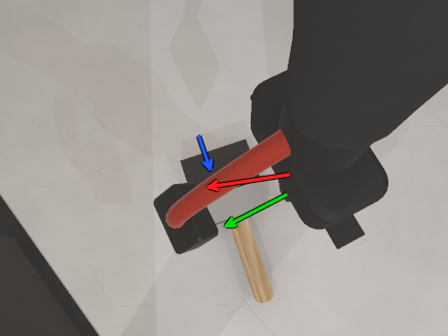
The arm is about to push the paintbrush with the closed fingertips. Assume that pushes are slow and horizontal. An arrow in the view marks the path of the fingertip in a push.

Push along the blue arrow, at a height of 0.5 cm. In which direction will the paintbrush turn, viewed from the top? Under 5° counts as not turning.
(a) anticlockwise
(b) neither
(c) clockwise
b
